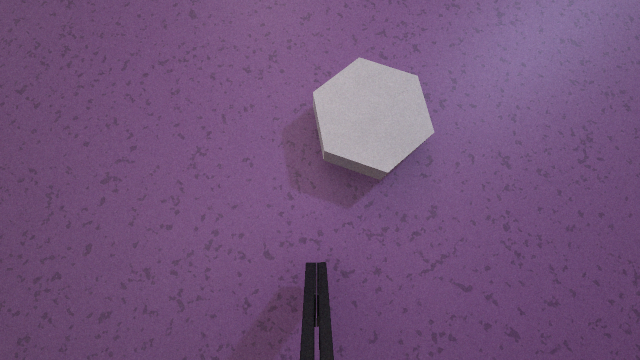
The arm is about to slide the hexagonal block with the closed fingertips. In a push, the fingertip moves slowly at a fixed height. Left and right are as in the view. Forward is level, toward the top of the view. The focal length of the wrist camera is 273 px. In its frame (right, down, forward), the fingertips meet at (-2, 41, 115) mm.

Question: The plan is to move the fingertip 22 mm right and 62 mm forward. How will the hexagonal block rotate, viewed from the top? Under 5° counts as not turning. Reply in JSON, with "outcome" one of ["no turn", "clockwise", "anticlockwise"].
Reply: {"outcome": "no turn"}

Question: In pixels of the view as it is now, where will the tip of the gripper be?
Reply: (361, 139)

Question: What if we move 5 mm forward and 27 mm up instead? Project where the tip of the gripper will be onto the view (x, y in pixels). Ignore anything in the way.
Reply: (316, 271)
